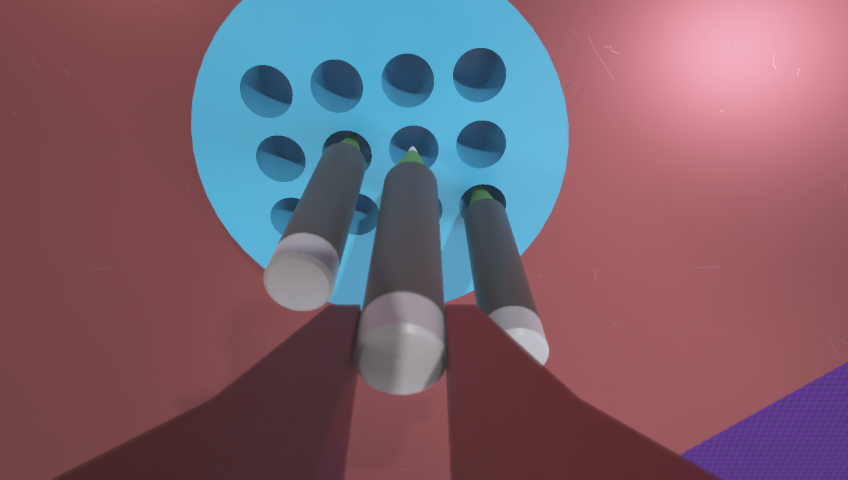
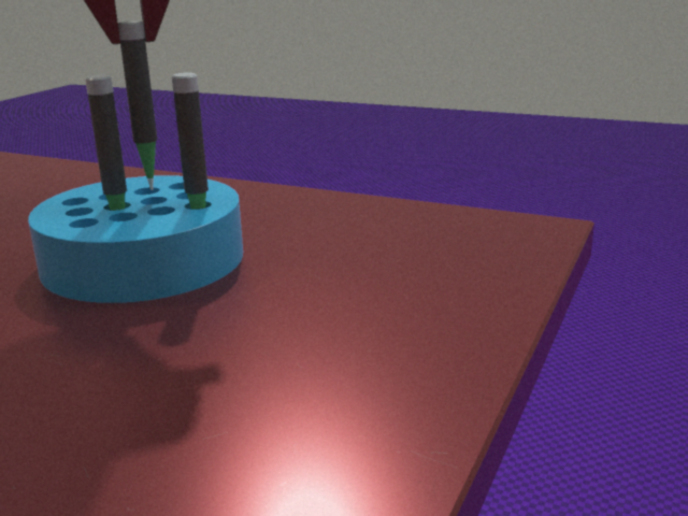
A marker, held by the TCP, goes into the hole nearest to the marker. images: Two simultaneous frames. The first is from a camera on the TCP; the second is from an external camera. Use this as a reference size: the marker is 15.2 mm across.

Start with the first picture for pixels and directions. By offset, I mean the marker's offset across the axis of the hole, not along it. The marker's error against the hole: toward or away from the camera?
Toward
